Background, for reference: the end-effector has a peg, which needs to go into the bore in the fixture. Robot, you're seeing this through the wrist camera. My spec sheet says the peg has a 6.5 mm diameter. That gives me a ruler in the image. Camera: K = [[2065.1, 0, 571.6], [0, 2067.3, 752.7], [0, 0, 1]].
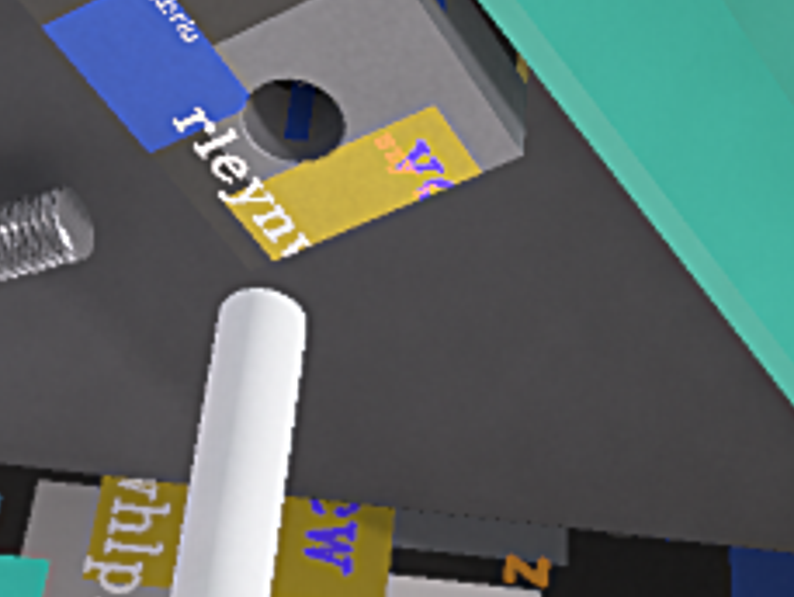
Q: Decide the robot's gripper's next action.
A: It's lined up and straight, so slide it straight in.
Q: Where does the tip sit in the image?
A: (262, 321)
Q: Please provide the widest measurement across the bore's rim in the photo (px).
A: 103 px
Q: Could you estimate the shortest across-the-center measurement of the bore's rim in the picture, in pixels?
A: 81 px
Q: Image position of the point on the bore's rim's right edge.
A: (343, 133)
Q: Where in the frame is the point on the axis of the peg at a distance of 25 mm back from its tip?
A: (223, 576)
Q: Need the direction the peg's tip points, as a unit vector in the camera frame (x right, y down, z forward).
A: [0.02, -0.82, 0.57]
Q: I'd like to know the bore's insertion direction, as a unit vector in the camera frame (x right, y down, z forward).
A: [0.03, -0.82, 0.57]
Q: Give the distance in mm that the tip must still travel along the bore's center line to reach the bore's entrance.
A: 22.9 mm
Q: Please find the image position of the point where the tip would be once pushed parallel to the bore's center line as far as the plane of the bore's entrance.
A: (293, 126)
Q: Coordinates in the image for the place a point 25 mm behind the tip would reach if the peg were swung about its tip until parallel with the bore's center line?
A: (222, 575)
